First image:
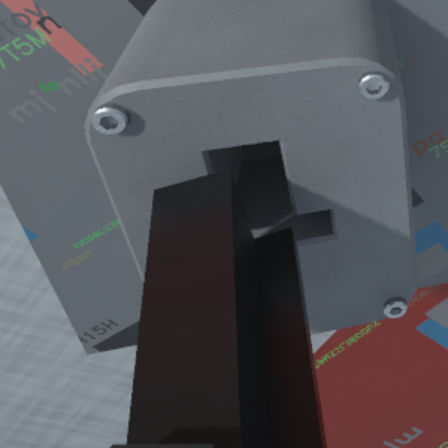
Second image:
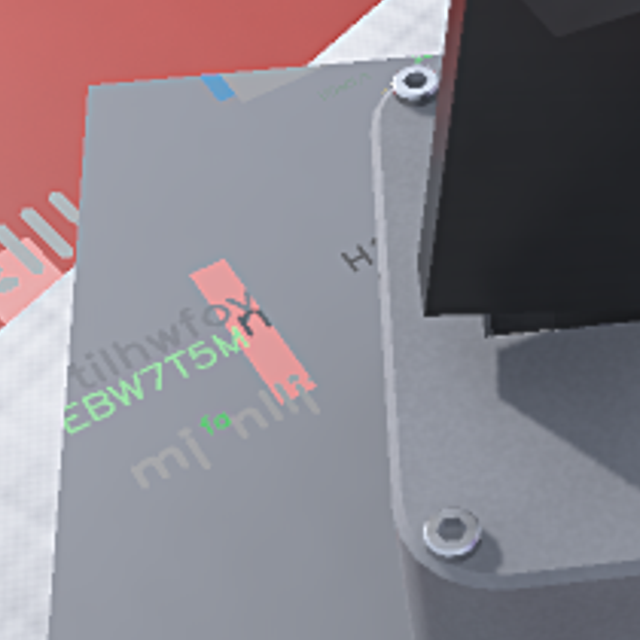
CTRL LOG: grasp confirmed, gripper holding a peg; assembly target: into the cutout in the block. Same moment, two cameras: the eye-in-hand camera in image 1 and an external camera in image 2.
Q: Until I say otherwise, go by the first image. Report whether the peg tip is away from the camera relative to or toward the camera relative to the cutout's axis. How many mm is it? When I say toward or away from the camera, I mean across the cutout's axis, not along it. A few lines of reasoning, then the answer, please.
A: The first image: tip at [212, 228], cutout at [256, 201]
The second image: tip at [534, 214], cutout at [603, 225]
Let g be the gap along the axis, d the offset away from the first image's camera, and s the offset to the right in the first image
s ≈ -6.6 mm
In the first image it looks 4.8 mm out along the axis: 0.7 g + 0.71 d + 0.03 s = 4.8
In the second image it looks 1.4 mm out along the axis: 0.67 g - 0.72 d - 0.16 s = 1.4
Solving: g = 3.9 mm, d = 3.2 mm
Answer: Away, 3.2 mm
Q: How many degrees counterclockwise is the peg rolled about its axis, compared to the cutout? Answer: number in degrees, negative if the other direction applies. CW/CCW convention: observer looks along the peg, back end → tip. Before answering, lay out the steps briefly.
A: Across its tip, its midline runs from [133, 252] to [285, 205]
Matched to the cutout, that would run from [132, 250] to [285, 207]
So it's rolled about 2° counterclockwise
Answer: 2
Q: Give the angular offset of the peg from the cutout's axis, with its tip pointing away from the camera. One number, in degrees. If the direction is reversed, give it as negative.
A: -1
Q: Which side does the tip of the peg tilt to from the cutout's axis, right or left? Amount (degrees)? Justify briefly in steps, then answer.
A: Tip at [212, 228]
30 mm back along its center line: [212, 397]
If it were straight, that would be at [173, 401]
The difference has a component of 39.0 px right
At about 7.95 px/mm, that's 39.0 / 7.95 = 4.9 mm
Its back end leans asin(4.9 / 30) = 9° that way, so its tip points left
Answer: Left, 9°
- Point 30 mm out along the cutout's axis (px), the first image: [233, 357]
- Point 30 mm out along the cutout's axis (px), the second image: [598, 14]
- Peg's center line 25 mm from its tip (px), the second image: [565, 45]
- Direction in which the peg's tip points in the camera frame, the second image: [-0.16, 0.66, 0.74]
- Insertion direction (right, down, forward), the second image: [0.00, 0.69, 0.72]
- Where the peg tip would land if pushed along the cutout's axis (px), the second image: [536, 239]
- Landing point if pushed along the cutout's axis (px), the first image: [216, 211]
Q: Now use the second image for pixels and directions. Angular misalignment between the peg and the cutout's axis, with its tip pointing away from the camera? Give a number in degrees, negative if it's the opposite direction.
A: 3
